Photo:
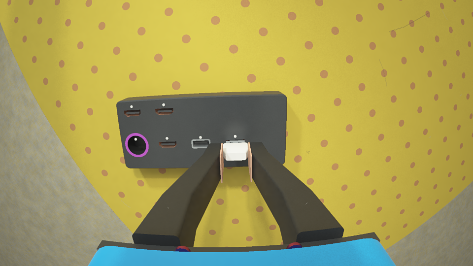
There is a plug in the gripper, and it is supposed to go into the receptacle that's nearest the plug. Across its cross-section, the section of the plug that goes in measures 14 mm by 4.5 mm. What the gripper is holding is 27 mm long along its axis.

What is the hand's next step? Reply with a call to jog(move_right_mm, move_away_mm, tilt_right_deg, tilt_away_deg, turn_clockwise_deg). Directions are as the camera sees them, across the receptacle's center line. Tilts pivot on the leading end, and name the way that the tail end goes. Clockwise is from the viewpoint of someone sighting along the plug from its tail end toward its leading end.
jog(0.0, 0.0, 0, 0, 0)
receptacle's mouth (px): (235, 142)
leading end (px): (235, 143)
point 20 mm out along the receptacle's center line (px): (235, 152)
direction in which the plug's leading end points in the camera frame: [-0.01, -0.29, 0.96]
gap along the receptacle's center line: 1.2 mm
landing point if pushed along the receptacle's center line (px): (235, 142)
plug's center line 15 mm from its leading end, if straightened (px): (235, 150)
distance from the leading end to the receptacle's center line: 0.0 mm
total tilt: 0 degrees
